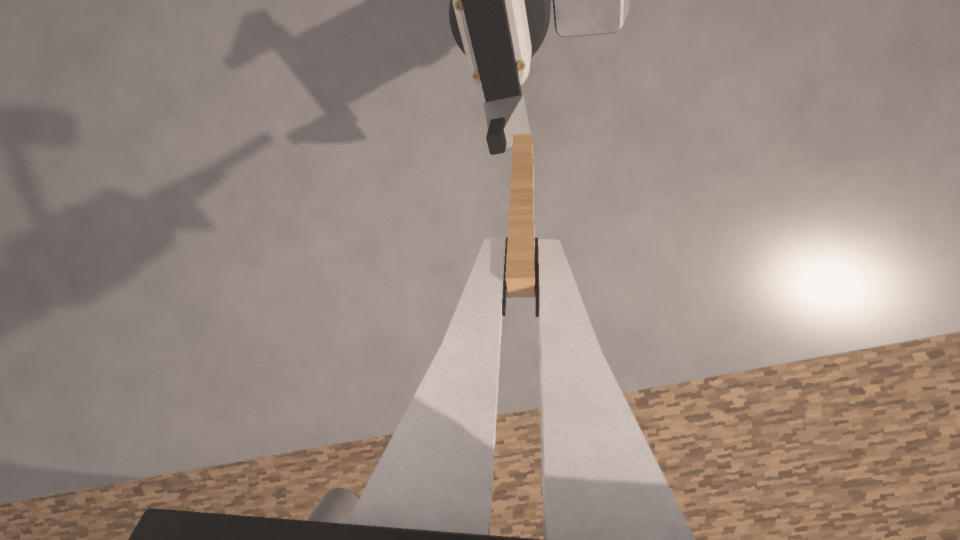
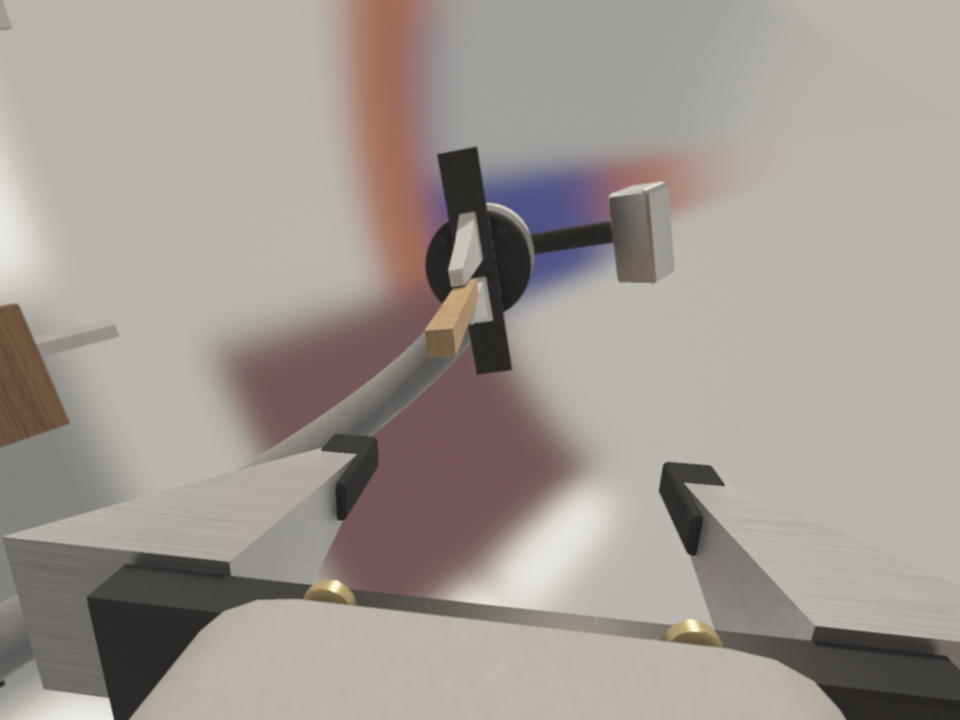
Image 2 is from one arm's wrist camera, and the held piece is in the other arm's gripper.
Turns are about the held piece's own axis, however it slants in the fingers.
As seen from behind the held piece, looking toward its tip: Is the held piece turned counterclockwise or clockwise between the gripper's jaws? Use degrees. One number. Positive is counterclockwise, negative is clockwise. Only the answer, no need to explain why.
4
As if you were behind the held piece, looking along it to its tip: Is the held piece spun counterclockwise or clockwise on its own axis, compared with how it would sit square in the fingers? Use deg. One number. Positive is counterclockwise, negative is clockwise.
4
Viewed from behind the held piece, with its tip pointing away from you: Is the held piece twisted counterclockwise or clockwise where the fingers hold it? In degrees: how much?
Counterclockwise, 4°
